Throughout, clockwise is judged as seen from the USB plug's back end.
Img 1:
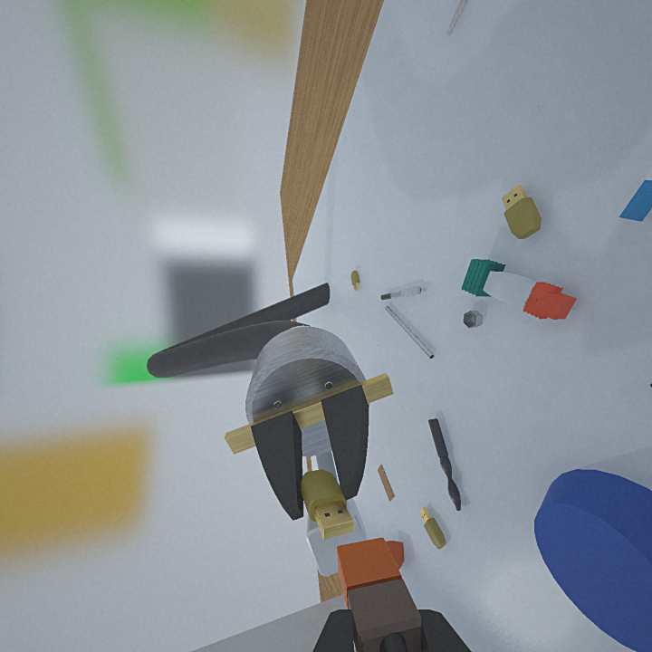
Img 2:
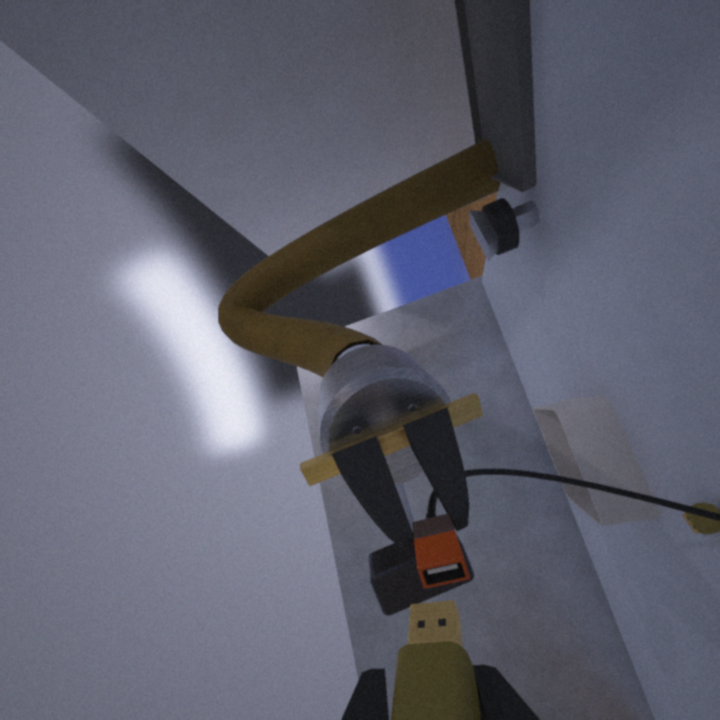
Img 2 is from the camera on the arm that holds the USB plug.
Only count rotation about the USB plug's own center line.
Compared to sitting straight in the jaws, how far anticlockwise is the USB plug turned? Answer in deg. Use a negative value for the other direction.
+20.6
